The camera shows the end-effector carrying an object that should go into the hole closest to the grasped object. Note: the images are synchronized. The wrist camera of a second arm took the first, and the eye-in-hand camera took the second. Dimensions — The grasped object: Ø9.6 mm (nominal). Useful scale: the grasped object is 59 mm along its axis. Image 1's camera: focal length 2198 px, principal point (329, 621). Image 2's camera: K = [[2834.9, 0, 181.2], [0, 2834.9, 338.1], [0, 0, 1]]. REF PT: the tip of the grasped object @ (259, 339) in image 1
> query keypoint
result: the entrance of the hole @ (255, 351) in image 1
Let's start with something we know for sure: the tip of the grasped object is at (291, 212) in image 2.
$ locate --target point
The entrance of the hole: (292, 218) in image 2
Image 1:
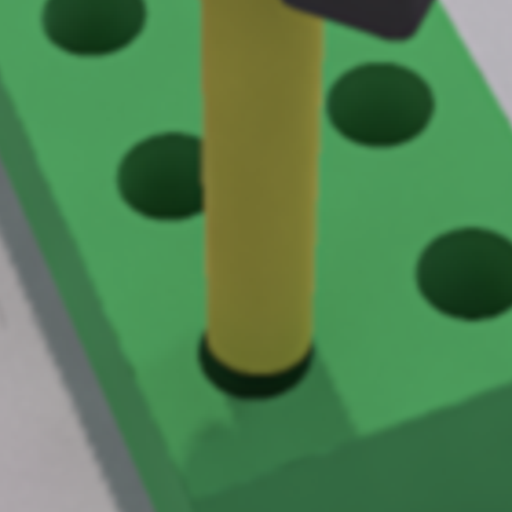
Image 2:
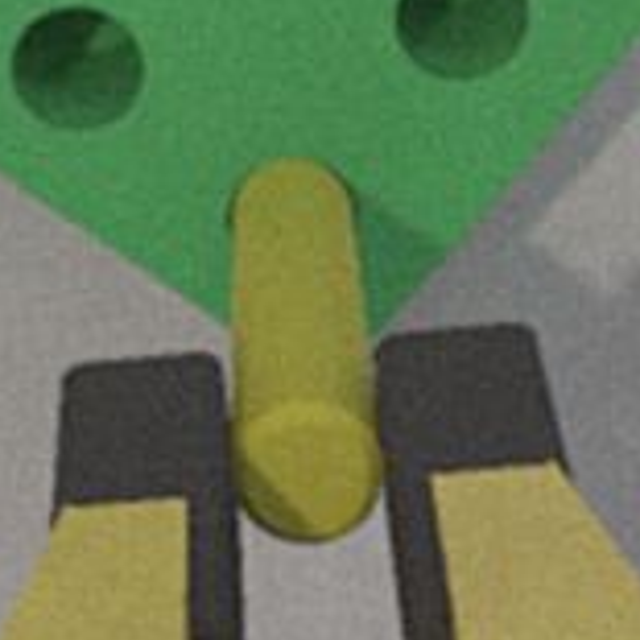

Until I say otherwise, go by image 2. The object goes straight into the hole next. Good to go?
No. Tilt the object's rear end 8° away from the camera, pivoting on its tip. Move the object 0.9 mm away from the camera. Then push it straight in.
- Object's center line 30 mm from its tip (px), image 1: (261, 91)
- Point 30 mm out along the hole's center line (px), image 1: (237, 142)
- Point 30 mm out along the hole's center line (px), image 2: (308, 390)
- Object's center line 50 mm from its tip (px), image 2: (304, 429)
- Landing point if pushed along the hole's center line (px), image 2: (291, 208)
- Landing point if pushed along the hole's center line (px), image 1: (259, 344)

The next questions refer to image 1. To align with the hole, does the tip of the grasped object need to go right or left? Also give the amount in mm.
Left, 0.4 mm
